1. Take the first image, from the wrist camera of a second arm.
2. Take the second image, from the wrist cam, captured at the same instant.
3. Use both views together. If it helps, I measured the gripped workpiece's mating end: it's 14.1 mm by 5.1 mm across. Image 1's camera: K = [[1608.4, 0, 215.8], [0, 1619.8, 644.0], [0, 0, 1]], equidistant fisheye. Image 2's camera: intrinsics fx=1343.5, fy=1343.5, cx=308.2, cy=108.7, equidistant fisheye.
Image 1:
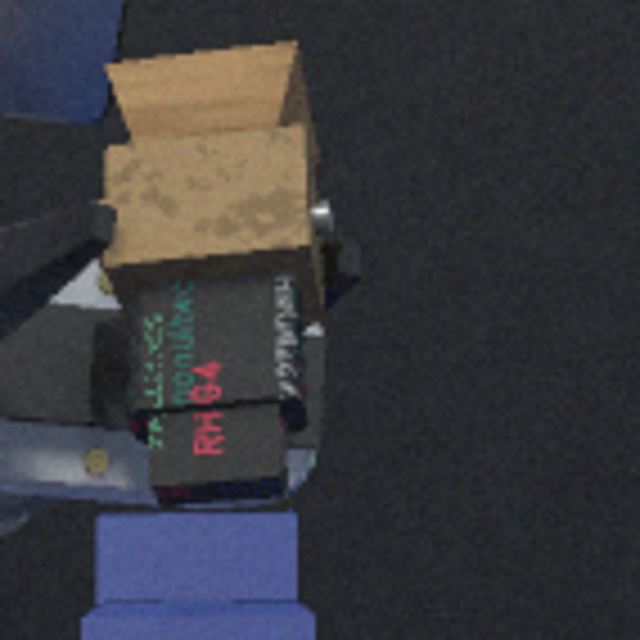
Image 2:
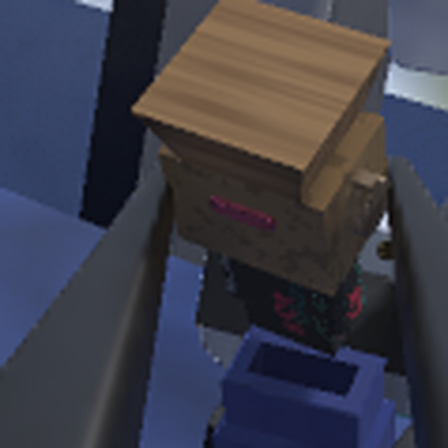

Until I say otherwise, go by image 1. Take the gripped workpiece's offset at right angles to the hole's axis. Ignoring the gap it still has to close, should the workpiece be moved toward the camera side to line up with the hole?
No
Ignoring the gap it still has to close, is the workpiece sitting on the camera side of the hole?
Yes
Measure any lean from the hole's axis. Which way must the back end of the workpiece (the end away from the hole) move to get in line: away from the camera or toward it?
Toward it
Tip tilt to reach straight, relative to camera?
9° away from the camera.
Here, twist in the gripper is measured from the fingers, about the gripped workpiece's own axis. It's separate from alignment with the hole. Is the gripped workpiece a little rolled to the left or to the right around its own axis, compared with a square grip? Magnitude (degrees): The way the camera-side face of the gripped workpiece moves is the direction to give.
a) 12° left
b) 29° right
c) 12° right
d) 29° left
d
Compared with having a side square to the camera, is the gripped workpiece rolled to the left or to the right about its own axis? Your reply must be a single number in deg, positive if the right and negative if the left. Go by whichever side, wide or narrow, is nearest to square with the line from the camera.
-9
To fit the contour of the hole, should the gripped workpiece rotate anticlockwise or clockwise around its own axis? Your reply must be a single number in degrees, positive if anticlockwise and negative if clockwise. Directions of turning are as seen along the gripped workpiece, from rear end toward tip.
9
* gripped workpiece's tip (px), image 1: [218, 491]
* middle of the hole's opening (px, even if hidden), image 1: [198, 528]
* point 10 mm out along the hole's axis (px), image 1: [197, 440]
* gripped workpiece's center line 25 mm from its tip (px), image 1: [217, 292]
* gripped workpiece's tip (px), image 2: [299, 328]
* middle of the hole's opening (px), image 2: [303, 368]
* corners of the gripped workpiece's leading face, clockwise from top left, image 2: [267, 300], [348, 331], [333, 357], [251, 325]
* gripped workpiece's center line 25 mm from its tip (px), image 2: [283, 219]
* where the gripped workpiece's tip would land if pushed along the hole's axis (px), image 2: [300, 339]
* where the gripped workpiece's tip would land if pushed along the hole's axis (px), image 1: [219, 513]
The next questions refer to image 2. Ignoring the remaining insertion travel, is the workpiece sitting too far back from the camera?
Yes.
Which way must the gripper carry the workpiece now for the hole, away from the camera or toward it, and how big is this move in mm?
Toward the camera, 5.6 mm.
